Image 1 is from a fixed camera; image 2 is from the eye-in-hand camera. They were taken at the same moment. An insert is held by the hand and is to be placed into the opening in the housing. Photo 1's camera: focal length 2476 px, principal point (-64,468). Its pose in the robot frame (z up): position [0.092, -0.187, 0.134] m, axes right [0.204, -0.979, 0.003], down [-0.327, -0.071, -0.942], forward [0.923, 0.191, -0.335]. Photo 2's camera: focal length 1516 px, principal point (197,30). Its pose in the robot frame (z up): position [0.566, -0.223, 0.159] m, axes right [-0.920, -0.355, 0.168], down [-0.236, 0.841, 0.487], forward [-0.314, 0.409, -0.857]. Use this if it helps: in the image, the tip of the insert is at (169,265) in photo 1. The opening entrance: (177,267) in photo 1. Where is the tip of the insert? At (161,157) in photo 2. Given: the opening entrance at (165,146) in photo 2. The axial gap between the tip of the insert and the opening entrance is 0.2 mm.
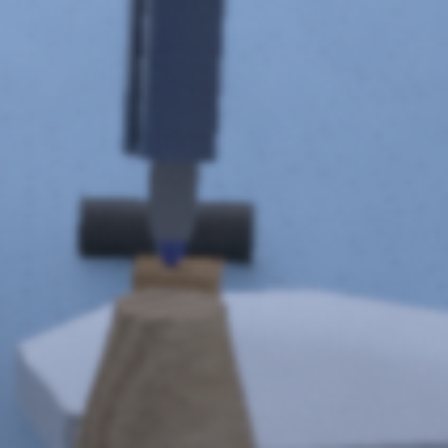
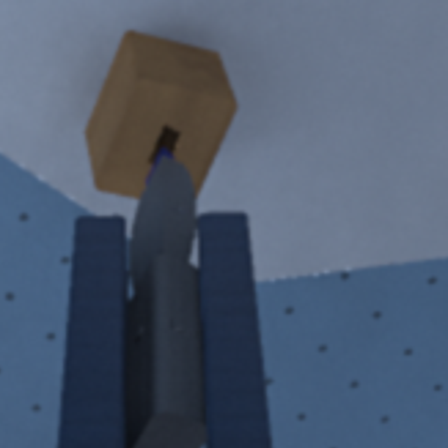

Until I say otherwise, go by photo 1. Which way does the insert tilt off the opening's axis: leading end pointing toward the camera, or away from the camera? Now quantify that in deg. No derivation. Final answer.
toward, 9°

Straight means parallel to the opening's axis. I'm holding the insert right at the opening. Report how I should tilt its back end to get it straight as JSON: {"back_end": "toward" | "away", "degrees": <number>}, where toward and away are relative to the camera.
{"back_end": "toward", "degrees": 9}

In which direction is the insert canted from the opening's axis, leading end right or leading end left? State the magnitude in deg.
left, 1°

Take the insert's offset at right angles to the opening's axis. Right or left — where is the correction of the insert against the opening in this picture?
Right

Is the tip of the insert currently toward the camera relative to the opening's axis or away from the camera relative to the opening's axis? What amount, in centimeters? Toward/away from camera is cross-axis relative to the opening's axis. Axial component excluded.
away, 0.02 cm
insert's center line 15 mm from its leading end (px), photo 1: (173,180)
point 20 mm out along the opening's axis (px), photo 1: (181,156)
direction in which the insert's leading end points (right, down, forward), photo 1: [-0.03, 0.98, 0.19]
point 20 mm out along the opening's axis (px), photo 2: (196,257)
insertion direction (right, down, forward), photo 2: [-0.17, -0.49, 0.86]
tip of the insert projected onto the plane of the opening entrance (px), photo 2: (161,156)
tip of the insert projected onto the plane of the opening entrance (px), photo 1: (169,266)

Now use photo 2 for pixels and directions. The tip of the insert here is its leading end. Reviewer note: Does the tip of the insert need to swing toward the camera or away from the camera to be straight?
The tip needs to swing 5° toward the camera.

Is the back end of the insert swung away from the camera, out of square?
No

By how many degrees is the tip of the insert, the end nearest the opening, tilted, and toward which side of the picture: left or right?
7° to the right

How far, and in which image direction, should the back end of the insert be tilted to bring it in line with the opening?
7° to the right
